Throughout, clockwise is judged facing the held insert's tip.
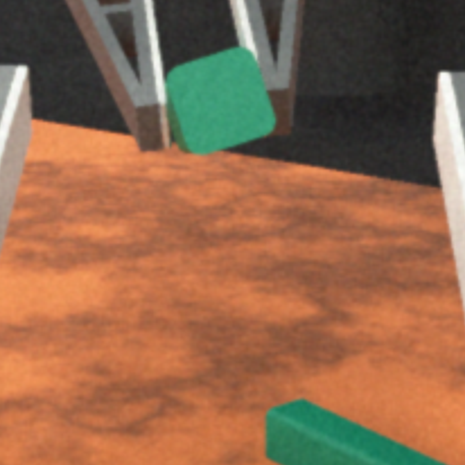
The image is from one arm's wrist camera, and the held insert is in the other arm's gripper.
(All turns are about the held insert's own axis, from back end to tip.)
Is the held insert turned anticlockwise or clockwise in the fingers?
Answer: Anticlockwise
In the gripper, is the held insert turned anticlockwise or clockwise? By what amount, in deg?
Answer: Anticlockwise, 11°
